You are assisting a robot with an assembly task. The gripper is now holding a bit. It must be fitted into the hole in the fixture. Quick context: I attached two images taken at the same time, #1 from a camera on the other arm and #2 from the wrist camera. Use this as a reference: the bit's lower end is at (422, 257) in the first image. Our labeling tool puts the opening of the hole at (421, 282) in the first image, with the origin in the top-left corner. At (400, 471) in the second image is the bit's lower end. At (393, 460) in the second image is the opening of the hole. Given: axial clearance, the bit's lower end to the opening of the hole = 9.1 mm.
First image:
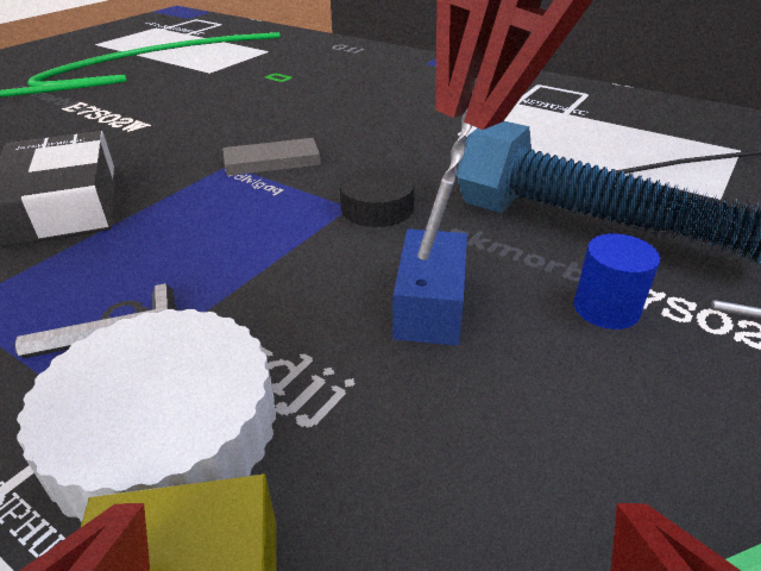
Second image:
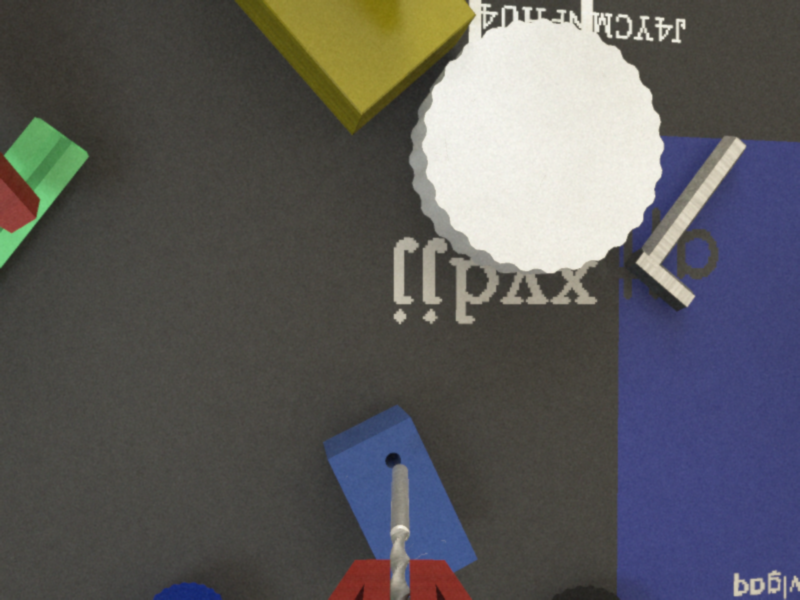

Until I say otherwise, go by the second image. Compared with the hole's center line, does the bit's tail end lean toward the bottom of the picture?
Yes

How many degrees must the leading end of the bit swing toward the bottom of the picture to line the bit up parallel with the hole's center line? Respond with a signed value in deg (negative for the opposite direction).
+11

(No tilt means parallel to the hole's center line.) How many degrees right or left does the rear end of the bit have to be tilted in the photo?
10° right.

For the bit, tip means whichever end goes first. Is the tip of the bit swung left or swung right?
It's swung right.

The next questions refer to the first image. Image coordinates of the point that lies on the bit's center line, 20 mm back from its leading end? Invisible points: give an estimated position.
(442, 196)

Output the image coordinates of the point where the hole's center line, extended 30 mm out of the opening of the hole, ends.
(425, 193)

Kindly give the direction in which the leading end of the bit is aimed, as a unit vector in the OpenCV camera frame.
[-0.24, 0.81, 0.54]

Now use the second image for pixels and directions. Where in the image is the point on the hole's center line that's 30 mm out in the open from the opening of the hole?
(419, 501)

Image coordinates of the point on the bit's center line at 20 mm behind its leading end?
(400, 520)

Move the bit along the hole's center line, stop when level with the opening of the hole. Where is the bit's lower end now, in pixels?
(393, 460)

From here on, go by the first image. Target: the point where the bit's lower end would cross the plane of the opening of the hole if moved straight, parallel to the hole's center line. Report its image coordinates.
(421, 282)

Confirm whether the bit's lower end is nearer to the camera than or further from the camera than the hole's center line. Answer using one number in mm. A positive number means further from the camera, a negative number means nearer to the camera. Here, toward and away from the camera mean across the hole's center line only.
0.0
